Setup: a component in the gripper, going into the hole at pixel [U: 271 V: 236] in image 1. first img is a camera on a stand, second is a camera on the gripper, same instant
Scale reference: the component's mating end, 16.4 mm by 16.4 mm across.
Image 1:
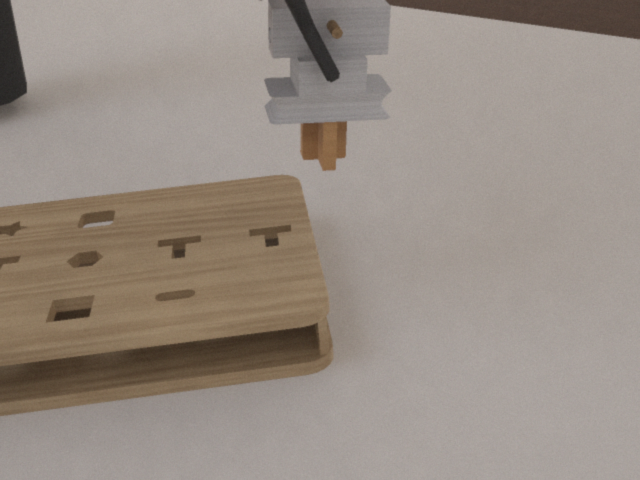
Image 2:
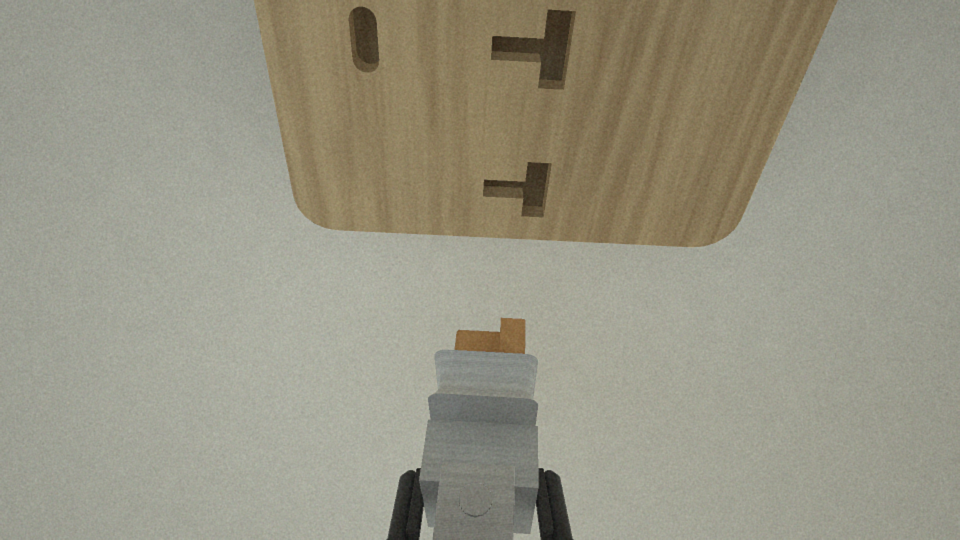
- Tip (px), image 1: (325, 161)
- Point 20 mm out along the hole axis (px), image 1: (265, 189)
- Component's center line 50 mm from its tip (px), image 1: (328, 26)
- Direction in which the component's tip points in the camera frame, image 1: [-0.02, 0.87, 0.50]
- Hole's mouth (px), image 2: (515, 189)
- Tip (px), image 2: (490, 337)
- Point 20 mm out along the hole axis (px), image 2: (518, 237)
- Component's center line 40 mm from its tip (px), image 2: (479, 500)
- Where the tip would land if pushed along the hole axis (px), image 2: (490, 256)
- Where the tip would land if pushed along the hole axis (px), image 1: (331, 235)
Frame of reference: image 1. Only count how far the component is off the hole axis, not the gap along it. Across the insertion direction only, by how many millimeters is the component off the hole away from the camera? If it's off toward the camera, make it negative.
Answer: -3.8 mm
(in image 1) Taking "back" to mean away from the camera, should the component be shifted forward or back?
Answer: back
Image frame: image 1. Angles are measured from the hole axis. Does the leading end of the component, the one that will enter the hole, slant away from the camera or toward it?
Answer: away
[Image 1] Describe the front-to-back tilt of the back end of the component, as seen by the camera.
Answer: Leaning toward the camera
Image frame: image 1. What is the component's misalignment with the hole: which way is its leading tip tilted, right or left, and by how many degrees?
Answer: Left, 5 degrees
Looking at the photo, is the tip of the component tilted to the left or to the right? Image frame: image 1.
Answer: To the left.
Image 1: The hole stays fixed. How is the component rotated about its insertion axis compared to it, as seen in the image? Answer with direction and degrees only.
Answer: counterclockwise 3 degrees
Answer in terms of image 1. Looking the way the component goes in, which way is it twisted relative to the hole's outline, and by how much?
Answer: Counterclockwise, 3°
